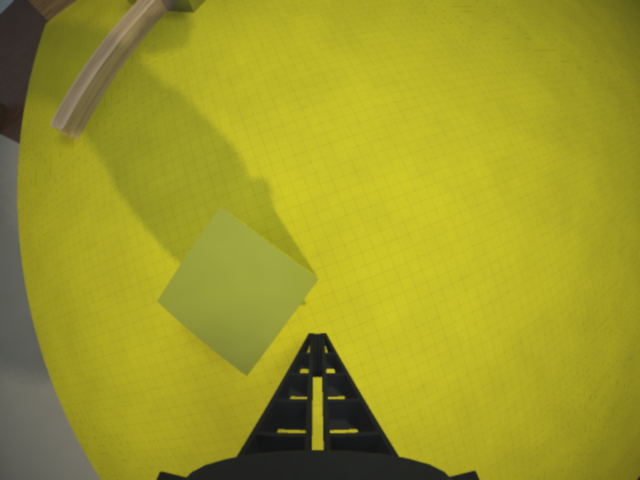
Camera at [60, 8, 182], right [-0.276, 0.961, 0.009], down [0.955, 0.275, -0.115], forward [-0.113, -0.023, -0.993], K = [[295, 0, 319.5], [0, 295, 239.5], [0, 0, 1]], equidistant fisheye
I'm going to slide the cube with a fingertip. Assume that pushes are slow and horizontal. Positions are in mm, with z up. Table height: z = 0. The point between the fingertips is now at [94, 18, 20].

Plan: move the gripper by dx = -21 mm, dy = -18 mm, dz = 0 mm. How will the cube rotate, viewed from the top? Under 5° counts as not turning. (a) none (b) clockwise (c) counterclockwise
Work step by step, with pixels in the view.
The push goes from [317, 336] to [296, 291].
In the view, it goes mostly up.
The center of mass is at [246, 289].
The push's line passes right of the center of mass.
Pushing up, right of the center of mass, turns it counterclockwise.
Answer: c
